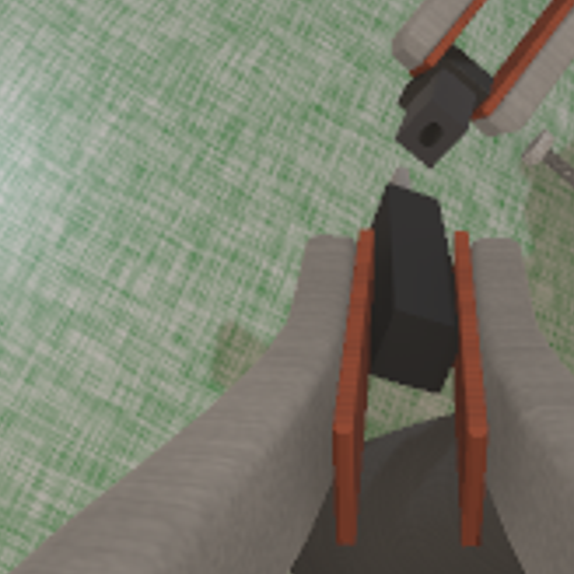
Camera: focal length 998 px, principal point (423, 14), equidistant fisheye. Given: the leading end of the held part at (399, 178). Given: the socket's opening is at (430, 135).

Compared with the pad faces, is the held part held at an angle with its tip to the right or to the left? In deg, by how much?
3 degrees left
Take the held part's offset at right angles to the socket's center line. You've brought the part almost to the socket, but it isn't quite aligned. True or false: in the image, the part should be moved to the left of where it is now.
False
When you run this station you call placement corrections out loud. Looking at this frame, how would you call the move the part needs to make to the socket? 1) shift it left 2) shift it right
2
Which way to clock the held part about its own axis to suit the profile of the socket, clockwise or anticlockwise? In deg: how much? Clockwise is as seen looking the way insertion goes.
Hard to tell from this view: somewhere between 38 degrees clockwise and 3 degrees clockwise. A closer look or another angle would help.
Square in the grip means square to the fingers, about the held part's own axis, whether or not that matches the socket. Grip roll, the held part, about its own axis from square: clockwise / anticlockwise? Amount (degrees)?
Can't tell exactly from this view: probably between 24 degrees clockwise and 11 degrees anticlockwise. I'd look again from closer, or from another side.
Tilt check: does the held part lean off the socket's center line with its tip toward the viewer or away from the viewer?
away
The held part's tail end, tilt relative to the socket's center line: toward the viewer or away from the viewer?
toward
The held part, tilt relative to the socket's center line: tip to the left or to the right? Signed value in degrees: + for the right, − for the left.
-8
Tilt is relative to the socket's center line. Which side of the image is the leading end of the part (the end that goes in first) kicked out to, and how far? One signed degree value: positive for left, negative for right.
8°
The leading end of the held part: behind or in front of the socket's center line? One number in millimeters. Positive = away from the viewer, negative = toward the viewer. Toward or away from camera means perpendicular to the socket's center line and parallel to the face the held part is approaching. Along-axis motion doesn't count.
+4
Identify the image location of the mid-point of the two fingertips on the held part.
(412, 279)
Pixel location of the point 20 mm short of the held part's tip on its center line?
(405, 233)
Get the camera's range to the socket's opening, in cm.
13.9 cm
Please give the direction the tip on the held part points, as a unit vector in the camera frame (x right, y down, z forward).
[-0.05, -0.16, 0.99]
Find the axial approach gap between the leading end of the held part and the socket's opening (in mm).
8
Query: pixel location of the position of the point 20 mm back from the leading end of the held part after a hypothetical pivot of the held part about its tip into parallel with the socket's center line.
(373, 246)
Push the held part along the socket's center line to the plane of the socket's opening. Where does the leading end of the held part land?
(407, 157)
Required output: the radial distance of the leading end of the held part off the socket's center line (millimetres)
5
